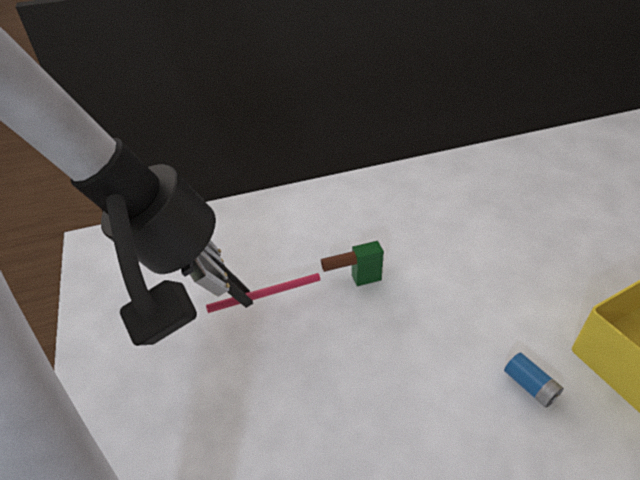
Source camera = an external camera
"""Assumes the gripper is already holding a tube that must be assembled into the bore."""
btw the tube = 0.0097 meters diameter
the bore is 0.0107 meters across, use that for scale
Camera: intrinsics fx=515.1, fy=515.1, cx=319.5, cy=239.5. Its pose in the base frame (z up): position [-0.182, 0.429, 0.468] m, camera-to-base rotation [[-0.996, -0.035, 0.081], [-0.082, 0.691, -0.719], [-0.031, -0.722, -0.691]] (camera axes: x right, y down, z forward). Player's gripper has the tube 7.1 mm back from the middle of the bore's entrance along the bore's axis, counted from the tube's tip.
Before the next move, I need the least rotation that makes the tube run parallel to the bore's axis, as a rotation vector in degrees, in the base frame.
[-2, 4, -7]
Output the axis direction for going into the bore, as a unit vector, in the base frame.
[-0.93, -0.37, 0.00]
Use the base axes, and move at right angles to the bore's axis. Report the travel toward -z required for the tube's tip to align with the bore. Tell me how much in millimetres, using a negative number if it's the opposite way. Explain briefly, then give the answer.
Move toward the bottom of the picture ≈ -11.7 mm, along [-0.27, 0.69, -0.67]
Move away from the viewer ≈ -0.7 mm, along [0.24, -0.62, -0.74]
z: -11.7 × -0.67 + -0.7 × -0.74 = 8.4 mm
=> -8.4
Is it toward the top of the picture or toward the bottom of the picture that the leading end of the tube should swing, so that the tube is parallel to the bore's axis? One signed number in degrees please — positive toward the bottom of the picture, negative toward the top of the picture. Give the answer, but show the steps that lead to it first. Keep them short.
Leading end at (318, 276)
50 mm back along its center line: (277, 288)
If it were straight, that would be at (276, 287)
The difference has a component of 1.6 px toward the bottom of the picture
At about 0.9 px/mm, that's 1.6 / 0.9 = 1.8 mm
Its rear end leans asin(1.8 / 50) = 2° that way, so its leading end points toward the top of the picture
=> 2
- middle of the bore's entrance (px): (322, 265)
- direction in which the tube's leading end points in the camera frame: [0.91, -0.24, 0.33]
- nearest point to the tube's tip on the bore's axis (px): (316, 266)
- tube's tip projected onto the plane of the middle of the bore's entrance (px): (324, 275)
